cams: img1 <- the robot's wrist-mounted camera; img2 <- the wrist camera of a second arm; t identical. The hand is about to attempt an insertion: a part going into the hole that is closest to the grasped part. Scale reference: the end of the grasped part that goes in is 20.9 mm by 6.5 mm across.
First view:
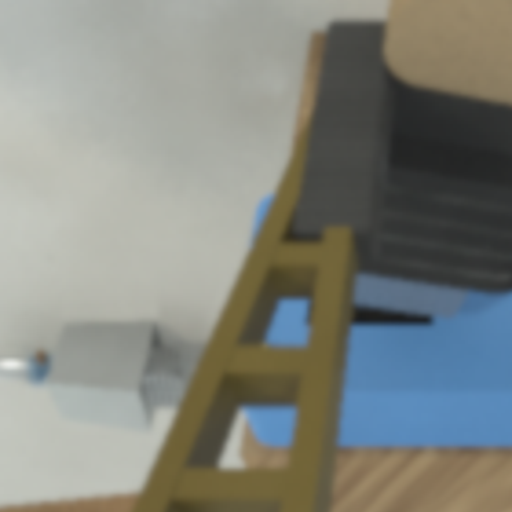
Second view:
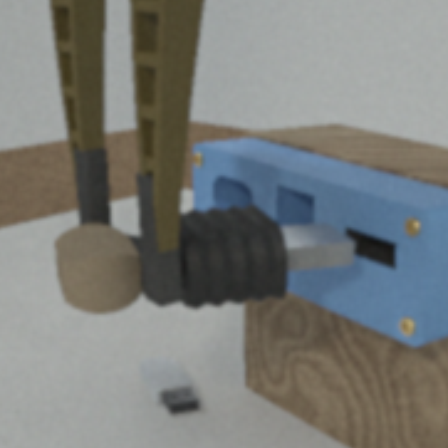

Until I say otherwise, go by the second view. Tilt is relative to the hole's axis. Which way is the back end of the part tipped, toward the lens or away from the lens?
Away from the lens
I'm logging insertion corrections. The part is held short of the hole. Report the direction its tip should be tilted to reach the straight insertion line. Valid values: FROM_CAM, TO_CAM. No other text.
FROM_CAM
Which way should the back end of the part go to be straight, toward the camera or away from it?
Toward the camera, by 17°.
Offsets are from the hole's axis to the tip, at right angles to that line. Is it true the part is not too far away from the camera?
No
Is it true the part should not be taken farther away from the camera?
Yes
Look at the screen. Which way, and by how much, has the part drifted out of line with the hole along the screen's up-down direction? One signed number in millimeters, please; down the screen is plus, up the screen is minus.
-2.9 mm
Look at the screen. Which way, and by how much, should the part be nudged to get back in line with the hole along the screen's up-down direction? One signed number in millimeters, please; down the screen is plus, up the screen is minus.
+2.9 mm
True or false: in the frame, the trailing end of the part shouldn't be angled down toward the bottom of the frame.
False
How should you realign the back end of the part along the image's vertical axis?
Tilt it down
